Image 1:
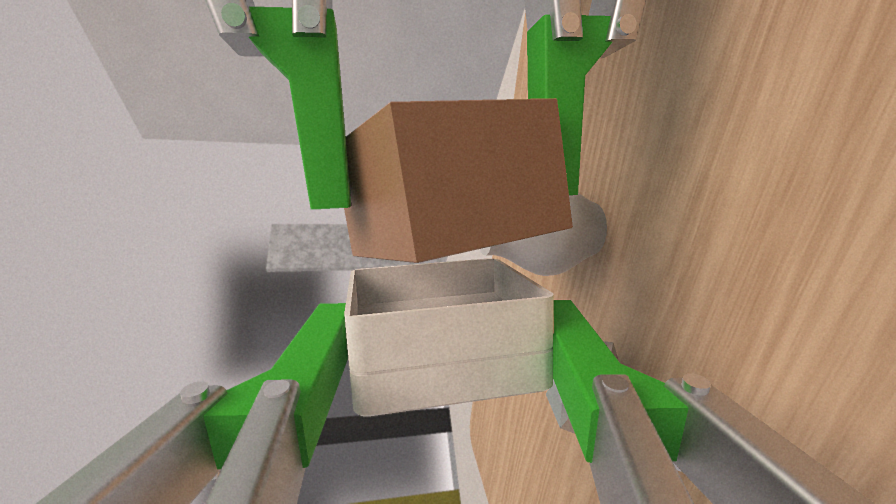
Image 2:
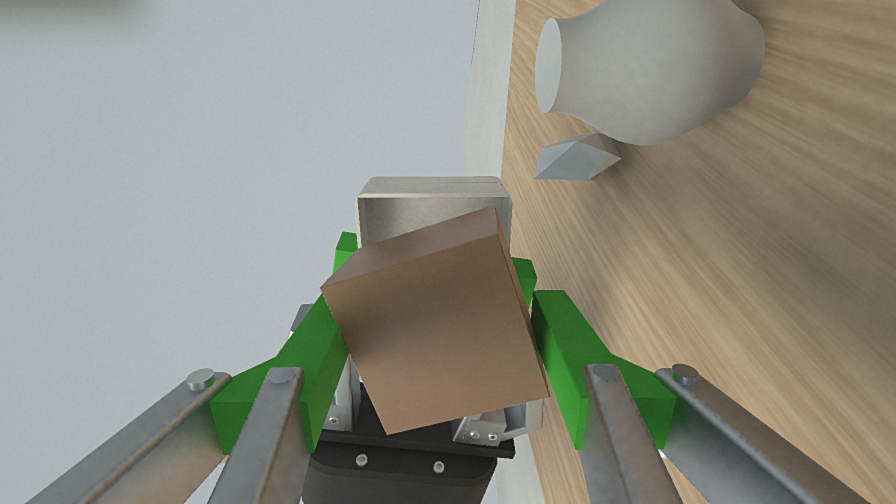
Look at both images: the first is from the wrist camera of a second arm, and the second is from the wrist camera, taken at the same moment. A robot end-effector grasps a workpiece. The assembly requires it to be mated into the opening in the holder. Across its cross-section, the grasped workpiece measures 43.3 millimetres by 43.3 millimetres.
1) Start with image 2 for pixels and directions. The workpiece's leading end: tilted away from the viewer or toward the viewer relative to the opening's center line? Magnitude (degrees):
away, 5°

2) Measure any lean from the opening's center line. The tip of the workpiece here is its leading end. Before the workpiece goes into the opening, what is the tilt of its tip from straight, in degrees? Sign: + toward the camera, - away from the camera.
-5°
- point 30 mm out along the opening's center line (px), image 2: [432, 313]
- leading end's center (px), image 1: [454, 243]

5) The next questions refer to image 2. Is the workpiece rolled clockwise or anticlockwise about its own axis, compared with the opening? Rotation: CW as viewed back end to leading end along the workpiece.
anticlockwise

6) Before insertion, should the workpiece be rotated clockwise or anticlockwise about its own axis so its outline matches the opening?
clockwise
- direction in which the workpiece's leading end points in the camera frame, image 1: [0.15, 0.98, 0.11]
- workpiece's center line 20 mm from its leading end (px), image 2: [441, 321]

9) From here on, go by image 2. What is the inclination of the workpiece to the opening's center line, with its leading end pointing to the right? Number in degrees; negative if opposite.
6
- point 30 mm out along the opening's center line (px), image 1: [432, 171]
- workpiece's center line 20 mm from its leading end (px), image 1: [442, 168]
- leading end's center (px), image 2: [448, 291]
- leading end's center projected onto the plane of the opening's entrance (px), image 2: [447, 276]
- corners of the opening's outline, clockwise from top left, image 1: [354, 269], [493, 258], [551, 295], [349, 316]
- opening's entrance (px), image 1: [437, 280]
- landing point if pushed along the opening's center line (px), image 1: [456, 282]
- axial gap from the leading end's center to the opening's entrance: 10.9 mm
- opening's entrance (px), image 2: [434, 266]

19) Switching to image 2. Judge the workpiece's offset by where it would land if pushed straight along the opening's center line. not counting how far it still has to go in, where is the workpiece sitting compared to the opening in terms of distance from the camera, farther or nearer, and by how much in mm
farther, 3.7 mm

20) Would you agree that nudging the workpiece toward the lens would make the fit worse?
No

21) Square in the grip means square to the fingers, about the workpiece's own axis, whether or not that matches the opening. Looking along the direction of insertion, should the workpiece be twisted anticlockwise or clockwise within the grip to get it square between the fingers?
clockwise

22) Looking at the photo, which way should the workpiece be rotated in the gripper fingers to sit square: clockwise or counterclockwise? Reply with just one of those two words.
clockwise

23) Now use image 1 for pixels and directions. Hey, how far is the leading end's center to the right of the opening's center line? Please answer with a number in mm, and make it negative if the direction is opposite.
5.0

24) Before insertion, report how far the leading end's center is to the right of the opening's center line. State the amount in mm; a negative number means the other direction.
5.0
